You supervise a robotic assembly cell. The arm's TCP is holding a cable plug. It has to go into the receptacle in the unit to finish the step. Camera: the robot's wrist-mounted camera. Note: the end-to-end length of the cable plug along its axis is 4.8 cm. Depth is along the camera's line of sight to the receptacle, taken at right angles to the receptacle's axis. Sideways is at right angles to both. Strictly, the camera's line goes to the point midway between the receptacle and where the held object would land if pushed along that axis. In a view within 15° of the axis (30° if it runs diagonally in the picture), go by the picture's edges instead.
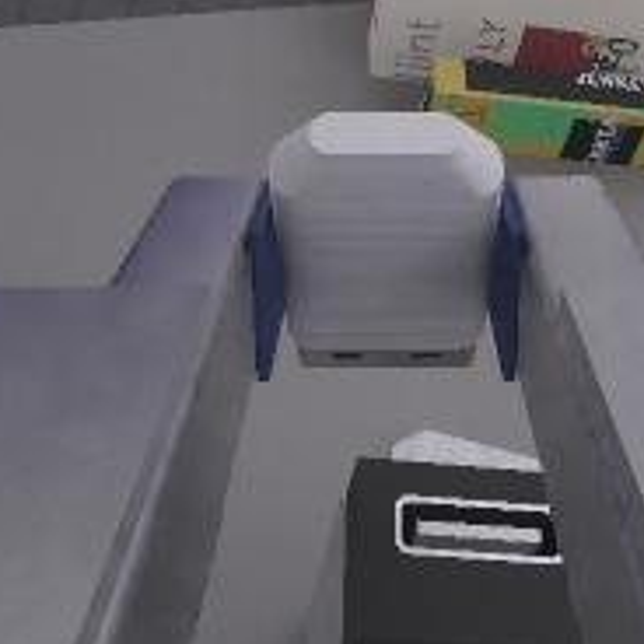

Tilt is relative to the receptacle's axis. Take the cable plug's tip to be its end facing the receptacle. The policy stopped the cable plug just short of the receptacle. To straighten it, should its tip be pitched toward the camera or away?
Its tip should be pitched toward the camera.

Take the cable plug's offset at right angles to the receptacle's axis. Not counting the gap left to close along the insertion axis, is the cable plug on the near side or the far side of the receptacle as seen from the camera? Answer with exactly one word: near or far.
far

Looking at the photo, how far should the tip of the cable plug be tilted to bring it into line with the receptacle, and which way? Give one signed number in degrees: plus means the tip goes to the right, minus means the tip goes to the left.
-8°

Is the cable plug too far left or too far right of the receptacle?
left

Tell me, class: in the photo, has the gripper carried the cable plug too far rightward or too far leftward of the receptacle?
It has carried it too far leftward.
